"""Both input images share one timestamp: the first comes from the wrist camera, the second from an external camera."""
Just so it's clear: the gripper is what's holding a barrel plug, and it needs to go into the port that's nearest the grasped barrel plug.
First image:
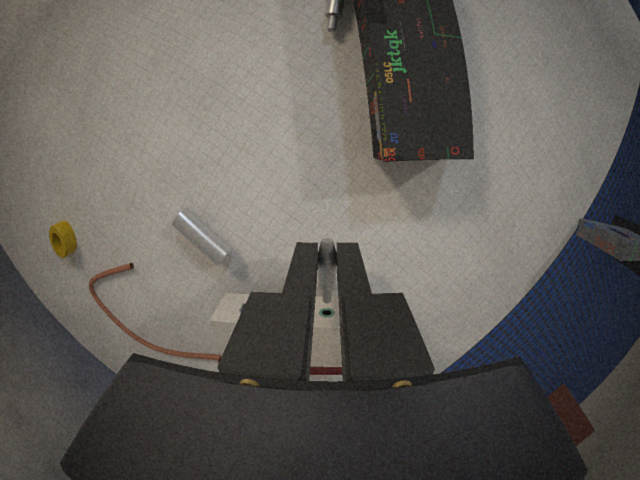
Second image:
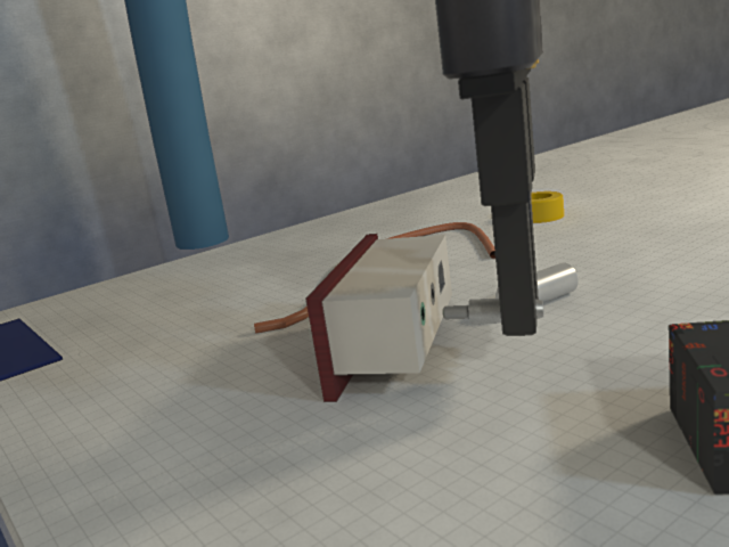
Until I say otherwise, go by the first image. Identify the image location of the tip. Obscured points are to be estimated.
[326, 301]
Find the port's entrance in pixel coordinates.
[326, 312]
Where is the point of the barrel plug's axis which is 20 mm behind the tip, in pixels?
[327, 272]
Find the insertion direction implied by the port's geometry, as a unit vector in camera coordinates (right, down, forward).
[0.01, 0.93, 0.36]
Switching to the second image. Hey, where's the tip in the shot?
[443, 312]
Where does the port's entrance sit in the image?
[423, 313]
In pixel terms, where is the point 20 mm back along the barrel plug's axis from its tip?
[492, 310]
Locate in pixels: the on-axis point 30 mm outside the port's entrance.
[496, 310]
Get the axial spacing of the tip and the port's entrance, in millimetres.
9
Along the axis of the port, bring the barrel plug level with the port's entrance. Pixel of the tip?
[422, 313]
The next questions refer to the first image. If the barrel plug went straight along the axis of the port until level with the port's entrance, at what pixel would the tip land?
[326, 312]
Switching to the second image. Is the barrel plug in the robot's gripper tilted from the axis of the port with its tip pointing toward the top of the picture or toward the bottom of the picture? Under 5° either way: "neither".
neither
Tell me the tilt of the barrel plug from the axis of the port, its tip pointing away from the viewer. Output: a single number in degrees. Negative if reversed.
0
